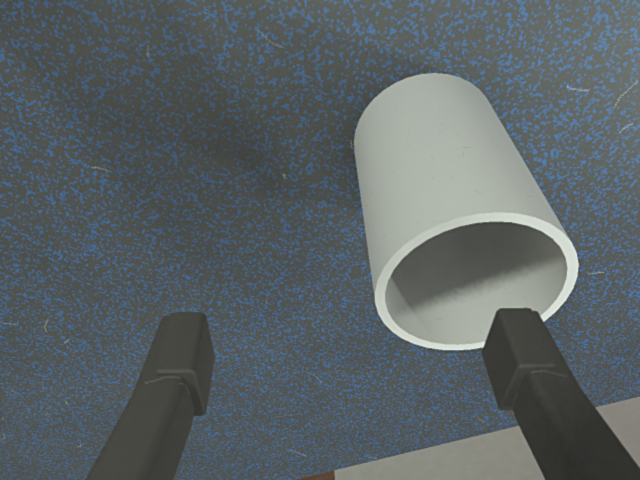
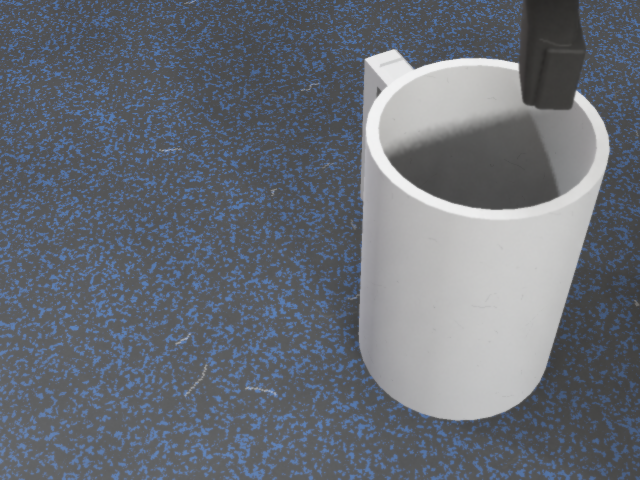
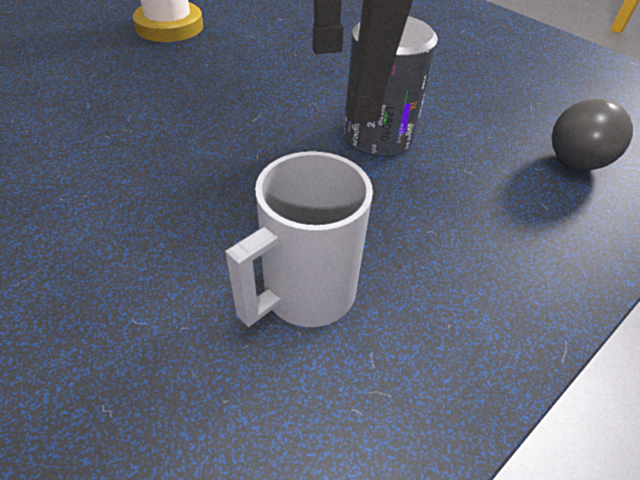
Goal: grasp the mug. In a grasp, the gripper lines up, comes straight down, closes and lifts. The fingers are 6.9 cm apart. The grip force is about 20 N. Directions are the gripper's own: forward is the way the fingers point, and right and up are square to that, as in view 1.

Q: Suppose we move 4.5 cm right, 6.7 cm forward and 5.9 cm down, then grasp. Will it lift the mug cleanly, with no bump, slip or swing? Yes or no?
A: Yes

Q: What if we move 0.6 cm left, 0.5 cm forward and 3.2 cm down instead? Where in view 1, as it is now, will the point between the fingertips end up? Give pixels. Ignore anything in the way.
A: [322, 386]

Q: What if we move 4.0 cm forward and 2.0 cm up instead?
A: [344, 172]

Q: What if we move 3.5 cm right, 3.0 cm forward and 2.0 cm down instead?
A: [449, 295]
